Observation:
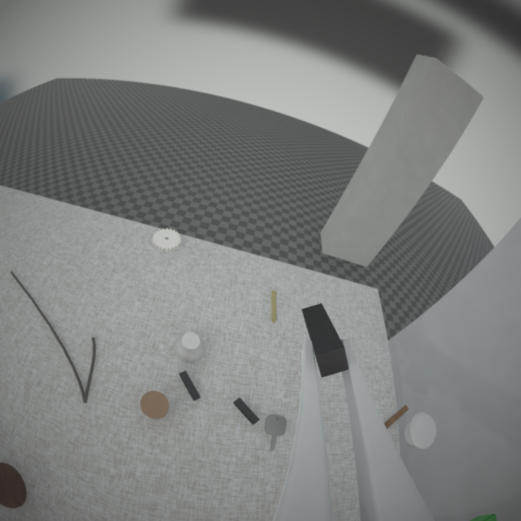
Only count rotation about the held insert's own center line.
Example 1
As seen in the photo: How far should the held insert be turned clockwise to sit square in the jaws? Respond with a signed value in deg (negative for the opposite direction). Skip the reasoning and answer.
+17
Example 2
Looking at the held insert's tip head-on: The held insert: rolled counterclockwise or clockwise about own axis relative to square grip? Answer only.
clockwise
